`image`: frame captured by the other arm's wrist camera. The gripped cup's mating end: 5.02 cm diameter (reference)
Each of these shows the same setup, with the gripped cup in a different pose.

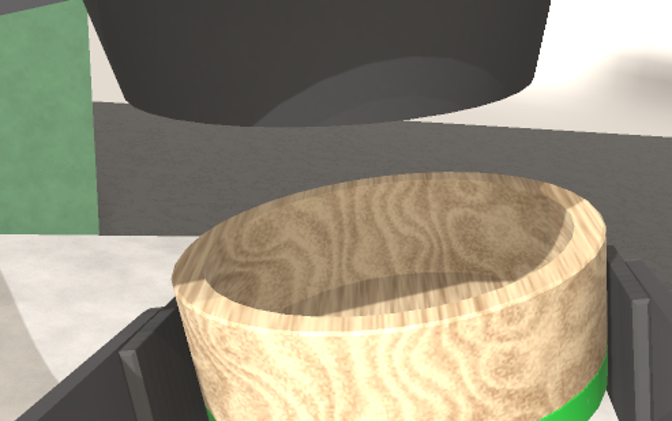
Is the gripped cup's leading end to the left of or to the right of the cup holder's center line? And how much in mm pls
4.3 mm left

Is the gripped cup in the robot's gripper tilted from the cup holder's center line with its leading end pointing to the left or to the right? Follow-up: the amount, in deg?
4° left
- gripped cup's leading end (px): [333, 77]
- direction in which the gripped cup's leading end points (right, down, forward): [0.02, 0.86, 0.51]

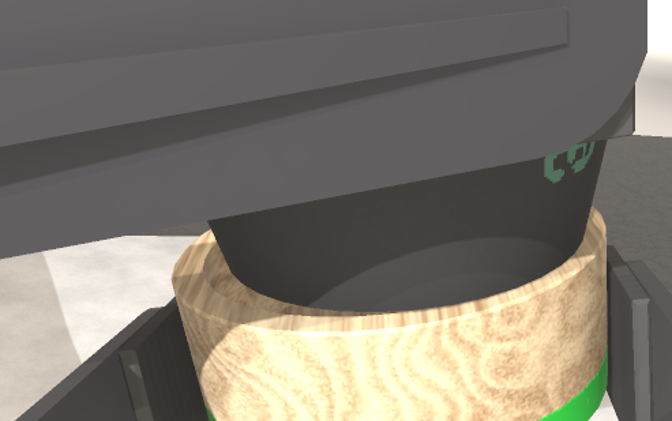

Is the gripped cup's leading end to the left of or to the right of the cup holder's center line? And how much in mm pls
2.5 mm right

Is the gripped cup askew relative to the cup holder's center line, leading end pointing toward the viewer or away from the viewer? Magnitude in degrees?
1° away

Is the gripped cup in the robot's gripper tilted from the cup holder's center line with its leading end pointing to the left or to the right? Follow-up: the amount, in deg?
2° left
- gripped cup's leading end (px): [406, 233]
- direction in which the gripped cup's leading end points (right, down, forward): [0.06, 0.85, 0.52]

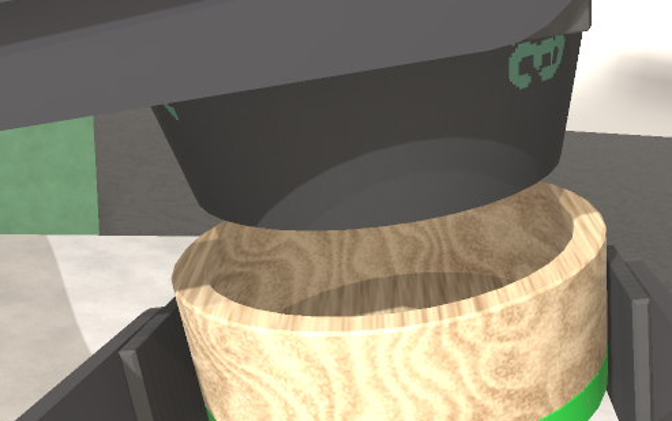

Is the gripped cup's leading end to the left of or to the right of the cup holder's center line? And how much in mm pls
0.0 mm

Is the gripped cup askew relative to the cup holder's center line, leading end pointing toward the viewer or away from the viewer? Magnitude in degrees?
0°

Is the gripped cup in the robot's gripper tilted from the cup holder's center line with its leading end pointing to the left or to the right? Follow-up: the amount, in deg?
0°
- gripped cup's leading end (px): [379, 166]
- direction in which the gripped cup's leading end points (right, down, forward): [0.09, 0.86, 0.51]

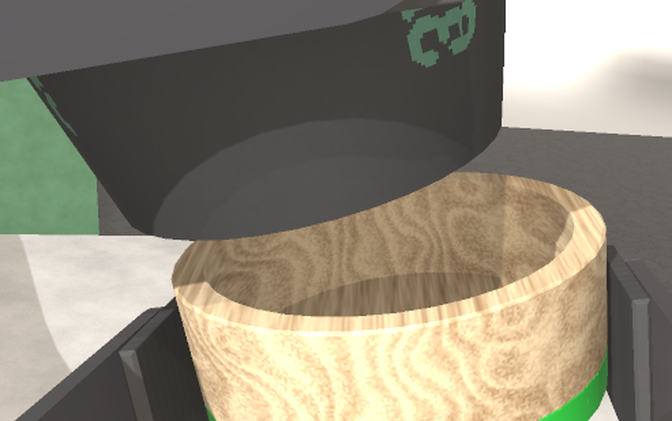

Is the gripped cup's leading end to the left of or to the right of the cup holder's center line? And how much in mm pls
8.5 mm left

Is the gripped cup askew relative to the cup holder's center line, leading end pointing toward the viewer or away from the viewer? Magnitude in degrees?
2° away

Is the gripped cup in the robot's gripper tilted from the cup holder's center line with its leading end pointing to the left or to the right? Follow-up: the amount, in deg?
6° right
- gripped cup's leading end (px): [313, 156]
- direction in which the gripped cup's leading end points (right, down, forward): [0.19, 0.82, 0.54]

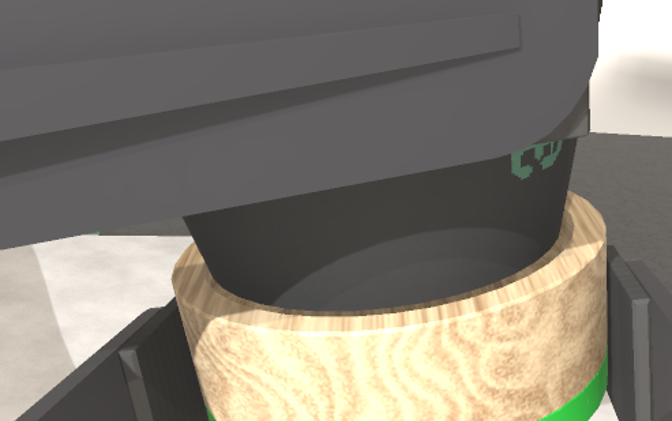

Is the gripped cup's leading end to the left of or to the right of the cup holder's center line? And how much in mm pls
0.5 mm left

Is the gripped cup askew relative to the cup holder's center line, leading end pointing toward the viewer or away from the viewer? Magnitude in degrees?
0°

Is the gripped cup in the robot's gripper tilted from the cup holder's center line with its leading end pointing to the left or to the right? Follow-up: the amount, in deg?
0°
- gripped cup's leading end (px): [385, 236]
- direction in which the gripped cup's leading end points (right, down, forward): [0.09, 0.86, 0.50]

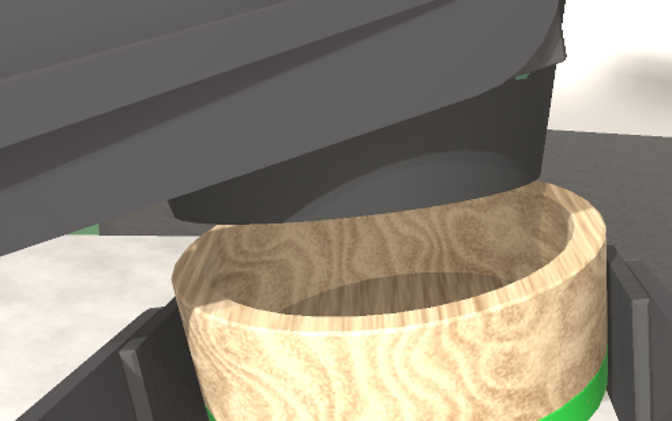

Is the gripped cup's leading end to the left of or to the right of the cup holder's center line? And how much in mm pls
3.2 mm left

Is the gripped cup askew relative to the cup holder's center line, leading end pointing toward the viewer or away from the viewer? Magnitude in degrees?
10° toward

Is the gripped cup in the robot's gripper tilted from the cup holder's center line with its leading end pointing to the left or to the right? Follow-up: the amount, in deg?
1° left
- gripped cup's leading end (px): [359, 190]
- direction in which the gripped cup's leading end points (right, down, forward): [0.09, 0.94, 0.34]

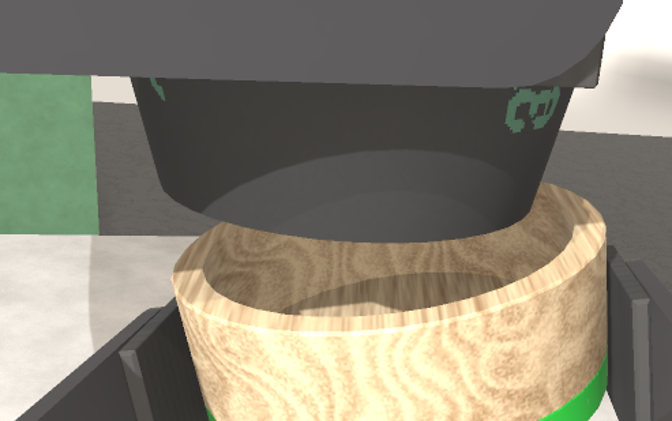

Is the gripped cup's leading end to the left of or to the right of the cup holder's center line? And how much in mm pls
4.2 mm left

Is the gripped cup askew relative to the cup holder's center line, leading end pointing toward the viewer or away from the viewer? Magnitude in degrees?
2° toward

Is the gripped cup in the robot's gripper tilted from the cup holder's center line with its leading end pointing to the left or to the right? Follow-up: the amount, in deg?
11° left
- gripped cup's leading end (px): [351, 184]
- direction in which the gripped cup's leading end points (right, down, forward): [-0.10, 0.88, 0.46]

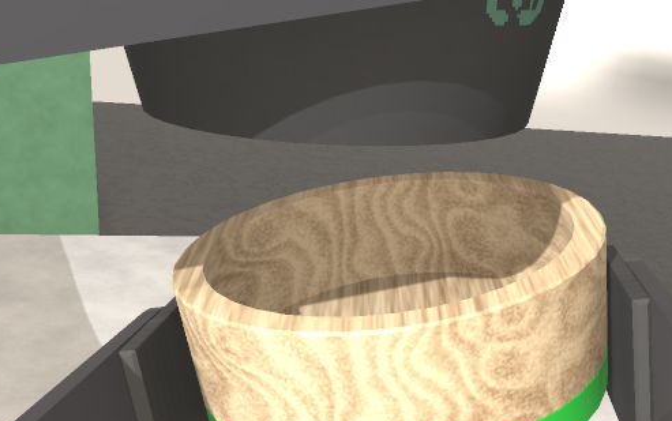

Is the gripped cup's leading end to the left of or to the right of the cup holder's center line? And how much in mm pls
4.1 mm left

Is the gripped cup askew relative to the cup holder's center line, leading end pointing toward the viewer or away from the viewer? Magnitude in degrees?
3° toward

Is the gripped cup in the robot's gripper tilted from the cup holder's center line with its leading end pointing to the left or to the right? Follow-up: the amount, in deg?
9° left
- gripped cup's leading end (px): [340, 109]
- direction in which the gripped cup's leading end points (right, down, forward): [-0.06, 0.90, 0.43]
